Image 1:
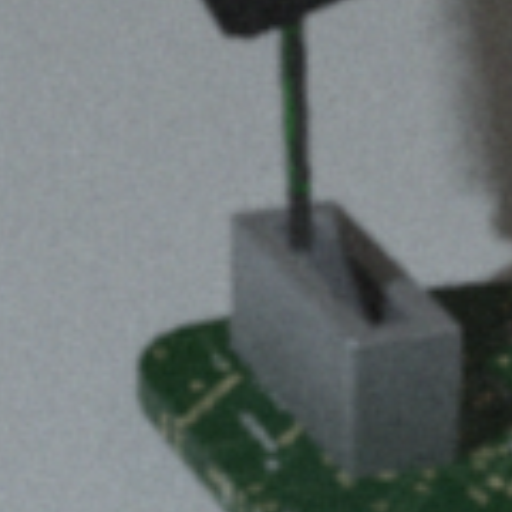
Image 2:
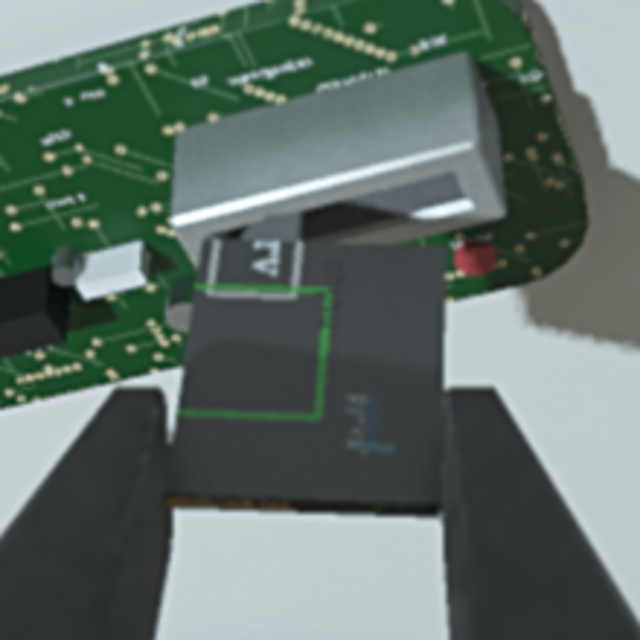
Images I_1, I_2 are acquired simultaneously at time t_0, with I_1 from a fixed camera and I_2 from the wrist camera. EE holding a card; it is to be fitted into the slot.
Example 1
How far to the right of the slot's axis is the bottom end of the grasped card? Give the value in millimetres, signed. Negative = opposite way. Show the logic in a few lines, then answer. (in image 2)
Leading end at [325, 249], slot at [338, 220]
Gap along the axis ≈ 8.2 mm
Pushed straight in, it lands at [324, 190]
Its miss has a component of 13.6 px to the left
Scale that way ≈ 9.81 px/mm
Offset = 13.6 / 9.81 = 1.4 mm
Final answer: -1.4

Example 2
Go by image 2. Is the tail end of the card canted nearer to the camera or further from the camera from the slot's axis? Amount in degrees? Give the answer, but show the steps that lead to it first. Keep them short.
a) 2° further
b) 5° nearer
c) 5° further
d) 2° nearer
Leading end at [325, 249]
30 mm back along its center line: [303, 490]
If it were straight, that would be at [327, 498]
The difference has a component of 8.2 px nearer to the camera
At about 6.7 px/mm, that's 8.2 / 6.7 = 1.2 mm
Its tail end leans asin(1.2 / 30) = 2° that way, so its leading end points further from the camera
Final answer: d

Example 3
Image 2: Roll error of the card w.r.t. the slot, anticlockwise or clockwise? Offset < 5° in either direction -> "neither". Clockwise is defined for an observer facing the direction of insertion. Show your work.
Across its leading end, its midline runs from [203, 245] to [447, 253]
Matched to the slot, that would run from [212, 273] to [442, 224]
So it's rolled about 19° clockwise
Final answer: clockwise

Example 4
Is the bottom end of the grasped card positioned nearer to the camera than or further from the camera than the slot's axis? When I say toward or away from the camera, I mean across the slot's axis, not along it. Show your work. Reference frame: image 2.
Image 2: leading end at [325, 249], slot at [338, 220]
Image 1: leading end at [297, 194], slot at [343, 268]
Let g be the gap along the axis, d the offset away from image 2's camera, and s the offset to the right in image 2
s ≈ -1.4 mm
In image 2 it looks 2.8 mm out along the axis: 0.71 g + 0.7 d = 2.8
In image 1 it looks -4.4 mm across the axis (right is positive): 1.0 d - 0.04 s = -4.4
Solving: g = 8.3 mm, d = -4.5 mm
Final answer: nearer
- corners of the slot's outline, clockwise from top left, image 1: [273, 220], [316, 214], [415, 317], [371, 324]
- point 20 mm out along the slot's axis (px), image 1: [345, 71]
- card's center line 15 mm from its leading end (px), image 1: [292, 49]
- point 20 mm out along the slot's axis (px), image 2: [341, 370]
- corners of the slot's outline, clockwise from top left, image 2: [211, 237], [454, 175], [467, 204], [227, 264]
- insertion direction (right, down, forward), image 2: [-0.02, -0.77, 0.63]
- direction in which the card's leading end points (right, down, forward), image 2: [0.04, -0.74, 0.67]
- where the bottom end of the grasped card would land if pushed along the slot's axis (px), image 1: [297, 274]

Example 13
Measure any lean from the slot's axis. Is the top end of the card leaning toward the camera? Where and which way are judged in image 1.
Yes
